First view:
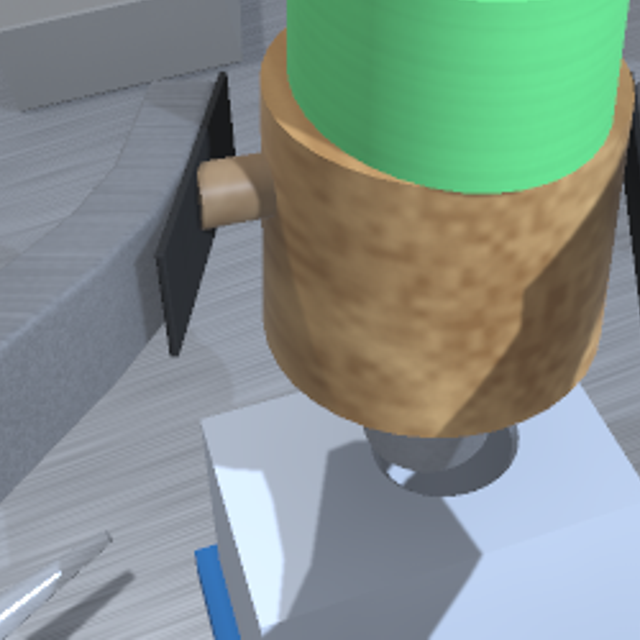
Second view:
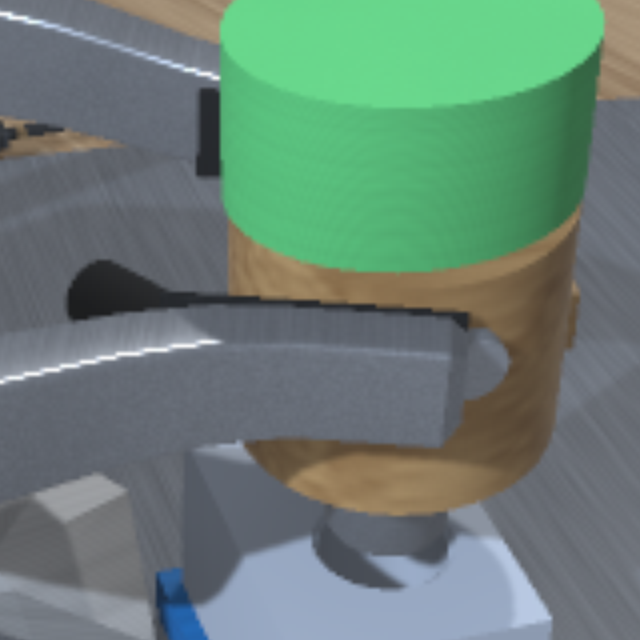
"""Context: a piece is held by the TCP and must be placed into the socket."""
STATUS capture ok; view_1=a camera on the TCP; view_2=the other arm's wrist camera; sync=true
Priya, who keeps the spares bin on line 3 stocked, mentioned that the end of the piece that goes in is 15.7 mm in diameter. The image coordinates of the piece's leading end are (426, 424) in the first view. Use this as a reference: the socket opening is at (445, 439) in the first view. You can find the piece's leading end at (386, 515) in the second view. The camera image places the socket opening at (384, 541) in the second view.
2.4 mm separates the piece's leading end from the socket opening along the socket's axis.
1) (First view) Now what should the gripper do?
Swing the piece's back end 4° to the left, pivoting on its leading end. Move the piece 2.3 mm to the right. Then guide it straight in.
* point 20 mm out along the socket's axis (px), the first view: (441, 314)
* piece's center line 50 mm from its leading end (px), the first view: (448, 86)
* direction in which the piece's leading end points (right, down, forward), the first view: [-0.07, 0.87, 0.49]
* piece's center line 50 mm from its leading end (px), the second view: (405, 191)
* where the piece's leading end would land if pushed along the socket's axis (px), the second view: (384, 529)
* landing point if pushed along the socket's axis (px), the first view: (426, 438)

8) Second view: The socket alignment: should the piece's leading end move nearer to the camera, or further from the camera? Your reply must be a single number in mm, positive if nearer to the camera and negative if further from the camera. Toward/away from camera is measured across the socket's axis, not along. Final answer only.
2.3

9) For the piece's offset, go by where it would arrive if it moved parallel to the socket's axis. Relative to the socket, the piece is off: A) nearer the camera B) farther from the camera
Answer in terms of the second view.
B
